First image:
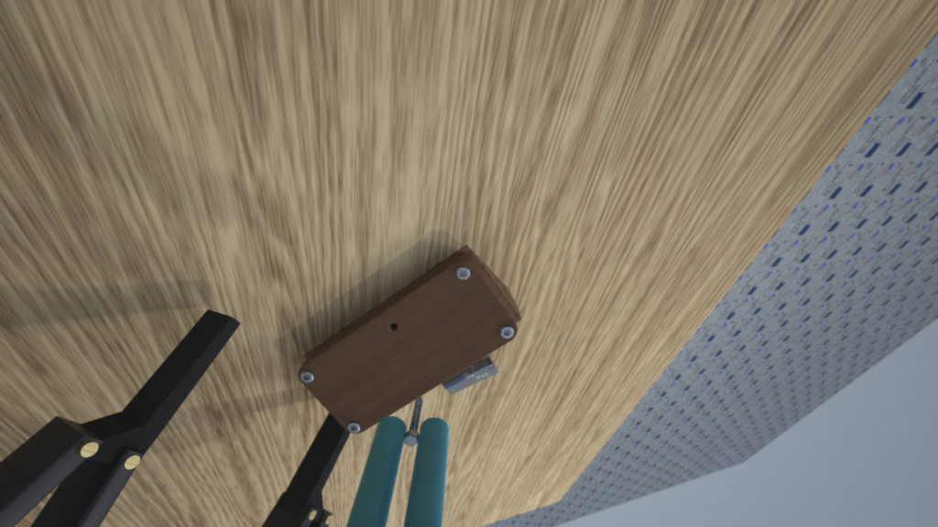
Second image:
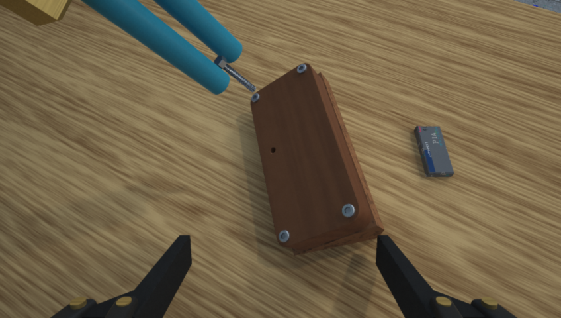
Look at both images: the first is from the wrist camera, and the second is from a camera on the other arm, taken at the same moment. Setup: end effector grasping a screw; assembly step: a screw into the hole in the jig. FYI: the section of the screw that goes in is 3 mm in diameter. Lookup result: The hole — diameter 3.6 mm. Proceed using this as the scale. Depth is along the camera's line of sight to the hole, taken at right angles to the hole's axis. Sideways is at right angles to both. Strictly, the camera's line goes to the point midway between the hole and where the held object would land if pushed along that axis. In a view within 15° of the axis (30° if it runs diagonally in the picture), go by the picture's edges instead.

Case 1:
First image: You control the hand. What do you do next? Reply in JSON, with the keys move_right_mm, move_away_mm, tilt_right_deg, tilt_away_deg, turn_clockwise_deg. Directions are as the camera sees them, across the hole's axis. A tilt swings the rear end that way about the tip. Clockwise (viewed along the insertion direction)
{"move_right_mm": -18.6, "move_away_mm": -6.5, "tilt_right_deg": 1, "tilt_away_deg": 0, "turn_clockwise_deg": 0}
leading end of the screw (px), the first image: (419, 399)
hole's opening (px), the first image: (393, 327)
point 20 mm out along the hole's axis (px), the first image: (385, 347)
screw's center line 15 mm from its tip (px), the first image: (414, 424)
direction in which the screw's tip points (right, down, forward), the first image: [0.02, -0.29, 0.96]
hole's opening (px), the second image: (272, 150)
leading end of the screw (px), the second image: (253, 89)
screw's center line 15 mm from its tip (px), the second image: (232, 71)
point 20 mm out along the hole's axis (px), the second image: (251, 136)
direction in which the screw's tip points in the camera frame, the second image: [0.54, 0.33, 0.77]
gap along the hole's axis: 40 mm
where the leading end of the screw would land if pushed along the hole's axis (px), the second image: (297, 126)
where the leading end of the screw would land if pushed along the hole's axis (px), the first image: (429, 349)
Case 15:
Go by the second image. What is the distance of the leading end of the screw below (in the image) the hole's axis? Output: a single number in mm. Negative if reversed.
-19
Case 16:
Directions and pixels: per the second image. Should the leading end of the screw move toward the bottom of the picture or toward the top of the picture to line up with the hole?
down
